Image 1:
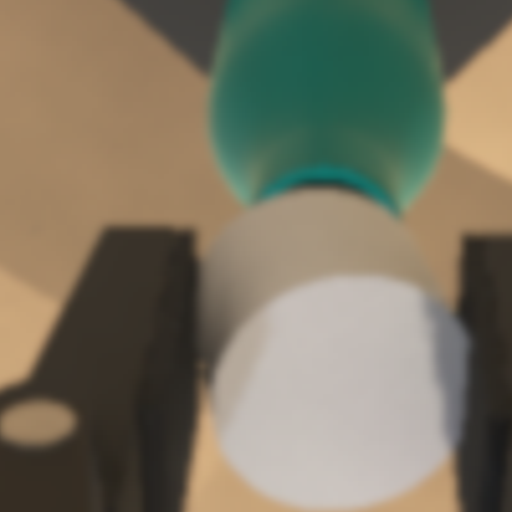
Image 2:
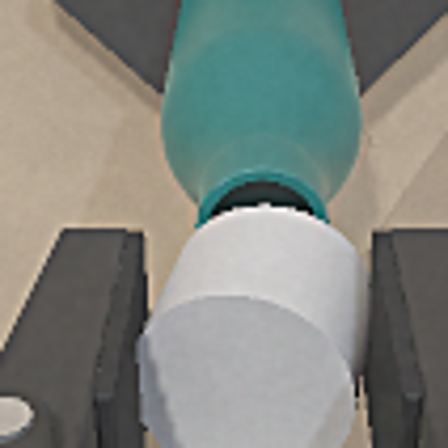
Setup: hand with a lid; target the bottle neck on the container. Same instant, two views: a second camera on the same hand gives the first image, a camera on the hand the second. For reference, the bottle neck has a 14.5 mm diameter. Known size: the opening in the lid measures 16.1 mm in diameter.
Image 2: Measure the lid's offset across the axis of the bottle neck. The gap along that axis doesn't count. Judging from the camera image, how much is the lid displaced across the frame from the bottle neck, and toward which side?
1.0 mm toward the right

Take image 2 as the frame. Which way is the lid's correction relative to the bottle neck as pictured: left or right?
Left

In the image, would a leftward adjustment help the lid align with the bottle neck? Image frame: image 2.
Yes

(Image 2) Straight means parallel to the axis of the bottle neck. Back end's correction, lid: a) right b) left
a

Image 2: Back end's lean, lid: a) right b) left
b

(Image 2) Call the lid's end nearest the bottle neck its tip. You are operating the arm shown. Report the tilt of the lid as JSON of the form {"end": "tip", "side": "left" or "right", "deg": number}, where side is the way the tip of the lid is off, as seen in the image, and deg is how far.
{"end": "tip", "side": "right", "deg": 10}
